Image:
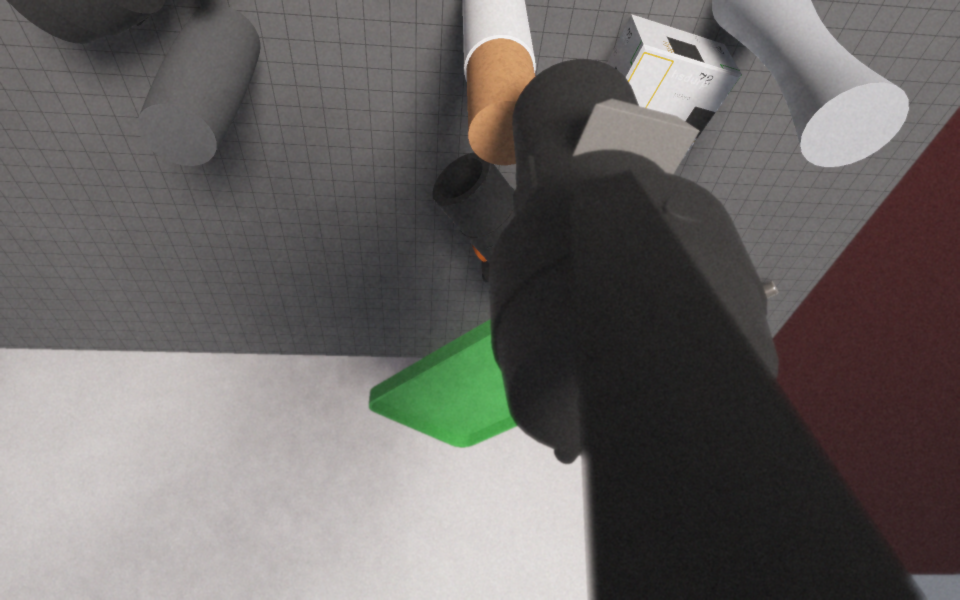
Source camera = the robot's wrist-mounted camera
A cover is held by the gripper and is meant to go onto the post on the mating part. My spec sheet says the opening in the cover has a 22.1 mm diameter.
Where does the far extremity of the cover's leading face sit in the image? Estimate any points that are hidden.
(579, 169)
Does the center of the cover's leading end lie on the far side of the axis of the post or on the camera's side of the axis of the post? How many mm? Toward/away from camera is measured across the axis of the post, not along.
8.9 mm to the camera's side
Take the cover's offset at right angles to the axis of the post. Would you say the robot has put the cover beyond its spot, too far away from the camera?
No
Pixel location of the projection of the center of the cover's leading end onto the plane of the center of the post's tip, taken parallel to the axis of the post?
(567, 92)
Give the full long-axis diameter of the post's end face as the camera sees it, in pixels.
76
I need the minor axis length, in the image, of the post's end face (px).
64
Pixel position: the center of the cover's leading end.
(573, 119)
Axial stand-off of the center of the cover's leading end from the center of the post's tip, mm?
11.7 mm
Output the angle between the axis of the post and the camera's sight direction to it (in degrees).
35.5
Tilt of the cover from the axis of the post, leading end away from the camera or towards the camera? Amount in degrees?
4.0 degrees away
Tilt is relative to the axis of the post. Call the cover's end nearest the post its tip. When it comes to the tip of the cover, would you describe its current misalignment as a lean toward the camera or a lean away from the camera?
Away
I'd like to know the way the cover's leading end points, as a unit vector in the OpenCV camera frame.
[-0.01, -0.73, 0.68]
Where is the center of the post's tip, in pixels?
(506, 134)
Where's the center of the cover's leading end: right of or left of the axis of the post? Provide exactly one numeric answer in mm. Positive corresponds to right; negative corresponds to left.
17.5
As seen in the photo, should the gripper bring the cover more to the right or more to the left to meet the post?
It should bring it more to the left.
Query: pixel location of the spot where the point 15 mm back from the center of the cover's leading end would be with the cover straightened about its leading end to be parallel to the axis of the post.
(582, 157)
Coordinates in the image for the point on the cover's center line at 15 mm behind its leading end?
(582, 153)
